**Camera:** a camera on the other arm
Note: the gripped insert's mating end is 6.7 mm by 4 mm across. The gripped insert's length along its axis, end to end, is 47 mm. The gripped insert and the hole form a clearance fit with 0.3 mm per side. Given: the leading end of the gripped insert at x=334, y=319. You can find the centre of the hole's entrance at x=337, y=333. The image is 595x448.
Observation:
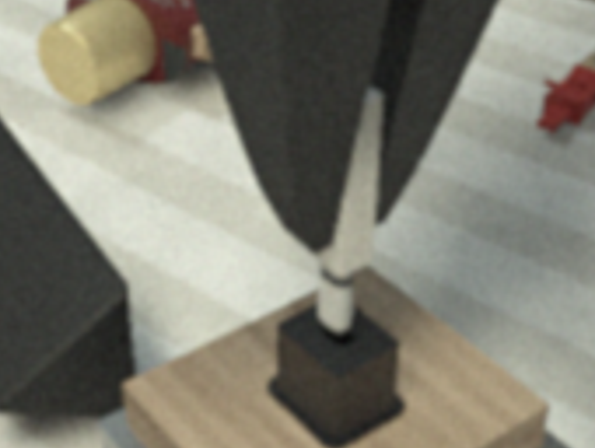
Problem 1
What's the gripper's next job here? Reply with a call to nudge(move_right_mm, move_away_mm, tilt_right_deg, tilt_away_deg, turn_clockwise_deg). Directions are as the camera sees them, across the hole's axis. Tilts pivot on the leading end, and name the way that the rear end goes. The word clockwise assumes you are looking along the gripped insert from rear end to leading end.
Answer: nudge(0.8, 7.3, 0, 0, 0)

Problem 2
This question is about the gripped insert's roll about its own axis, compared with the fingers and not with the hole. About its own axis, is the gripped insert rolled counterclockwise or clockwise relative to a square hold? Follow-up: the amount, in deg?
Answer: Hard to tell from this view: probably between 19 degrees clockwise and 15 degrees counterclockwise. I'd look again from closer, or from another side.
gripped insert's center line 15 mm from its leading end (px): x=337, y=252
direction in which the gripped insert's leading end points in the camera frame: [0.01, 0.81, 0.58]
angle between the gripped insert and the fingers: 3 degrees

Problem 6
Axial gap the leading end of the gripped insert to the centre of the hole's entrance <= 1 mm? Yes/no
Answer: no
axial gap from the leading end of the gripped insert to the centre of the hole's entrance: 10 mm
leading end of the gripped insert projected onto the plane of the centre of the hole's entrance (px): x=332, y=360
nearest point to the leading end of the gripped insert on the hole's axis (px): x=339, y=293
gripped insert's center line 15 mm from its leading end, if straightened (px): x=336, y=252
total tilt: 0 degrees
